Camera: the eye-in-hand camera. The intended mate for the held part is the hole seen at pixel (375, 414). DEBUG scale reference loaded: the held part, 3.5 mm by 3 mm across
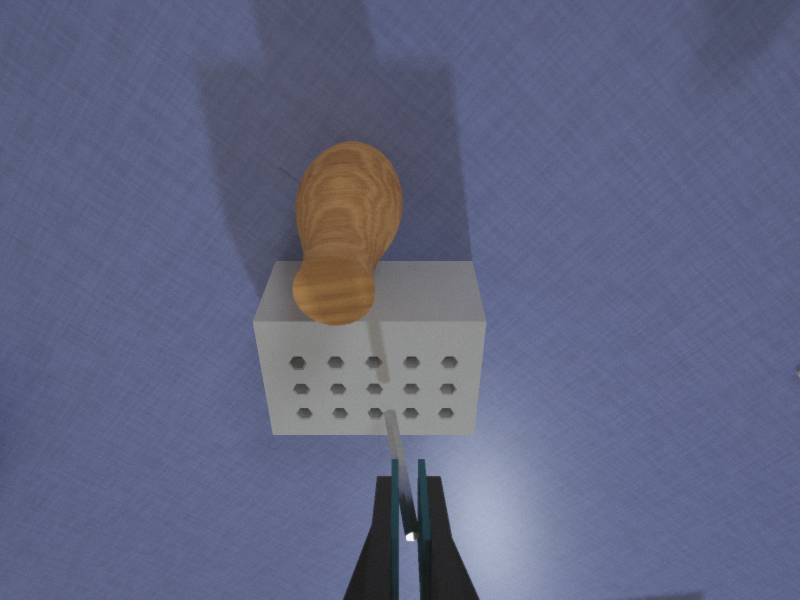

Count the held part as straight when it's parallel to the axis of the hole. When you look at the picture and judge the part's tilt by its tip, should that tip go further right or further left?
The tip should go further right.

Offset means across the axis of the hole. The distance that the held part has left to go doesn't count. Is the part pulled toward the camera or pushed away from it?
pulled

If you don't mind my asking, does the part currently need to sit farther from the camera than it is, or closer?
farther

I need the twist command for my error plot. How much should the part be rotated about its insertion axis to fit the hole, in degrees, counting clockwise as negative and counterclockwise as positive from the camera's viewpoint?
23°

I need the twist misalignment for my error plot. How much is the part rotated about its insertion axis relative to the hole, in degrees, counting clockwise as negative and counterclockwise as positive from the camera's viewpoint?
-23°

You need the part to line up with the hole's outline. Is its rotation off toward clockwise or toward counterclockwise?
It's off toward clockwise.

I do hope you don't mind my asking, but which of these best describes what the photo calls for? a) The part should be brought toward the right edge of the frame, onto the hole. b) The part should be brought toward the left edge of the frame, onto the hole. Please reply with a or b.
b

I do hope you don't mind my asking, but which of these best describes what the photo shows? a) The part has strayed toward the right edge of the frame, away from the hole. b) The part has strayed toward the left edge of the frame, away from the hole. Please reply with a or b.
a
